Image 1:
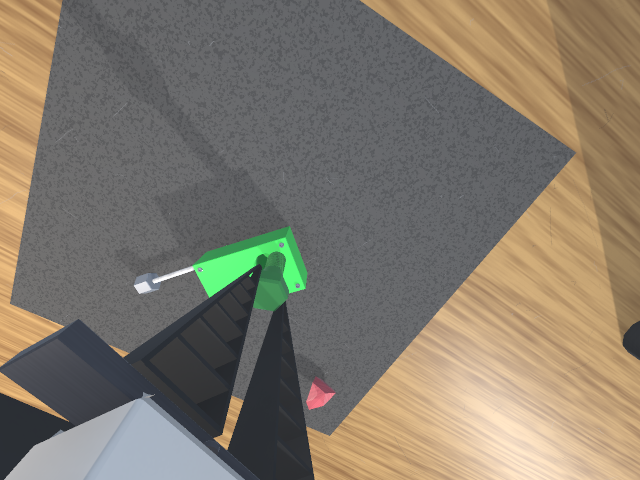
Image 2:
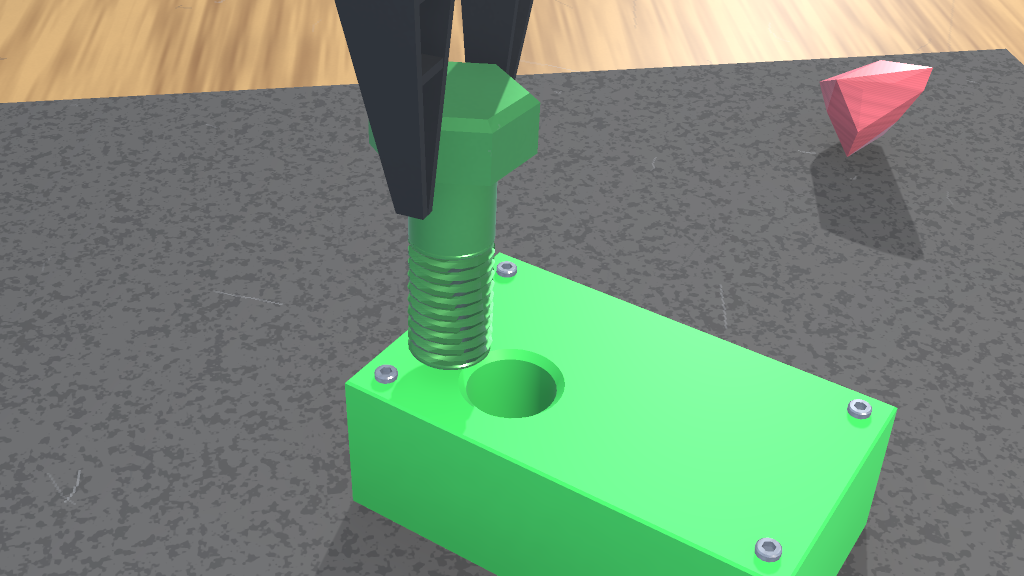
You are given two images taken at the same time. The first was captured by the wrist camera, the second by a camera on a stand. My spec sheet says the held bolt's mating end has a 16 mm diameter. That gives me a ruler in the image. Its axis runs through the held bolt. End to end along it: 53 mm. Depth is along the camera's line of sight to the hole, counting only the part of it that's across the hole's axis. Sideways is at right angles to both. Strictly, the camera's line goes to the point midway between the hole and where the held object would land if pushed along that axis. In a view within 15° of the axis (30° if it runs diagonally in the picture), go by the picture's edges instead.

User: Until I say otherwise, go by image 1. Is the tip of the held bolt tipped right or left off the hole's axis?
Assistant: left

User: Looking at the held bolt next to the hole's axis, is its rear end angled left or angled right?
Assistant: right

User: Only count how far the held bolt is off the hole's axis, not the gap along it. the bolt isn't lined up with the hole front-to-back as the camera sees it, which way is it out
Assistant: forward, toward the camera

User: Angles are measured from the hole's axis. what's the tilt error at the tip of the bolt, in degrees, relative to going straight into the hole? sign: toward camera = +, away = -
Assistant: +2°
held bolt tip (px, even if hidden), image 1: [276, 259]
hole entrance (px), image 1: [264, 263]
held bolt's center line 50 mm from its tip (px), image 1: [267, 293]
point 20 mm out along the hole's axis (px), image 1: [259, 274]
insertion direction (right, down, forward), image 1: [0.03, -0.34, 0.94]
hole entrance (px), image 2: [511, 382]
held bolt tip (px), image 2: [449, 346]
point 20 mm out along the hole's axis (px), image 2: [514, 296]
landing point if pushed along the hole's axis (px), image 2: [450, 362]
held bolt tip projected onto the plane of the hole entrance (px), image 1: [277, 257]

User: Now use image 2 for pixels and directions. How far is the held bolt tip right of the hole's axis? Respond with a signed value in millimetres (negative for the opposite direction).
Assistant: -12

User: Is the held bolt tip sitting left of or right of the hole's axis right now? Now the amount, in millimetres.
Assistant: left, 12 mm
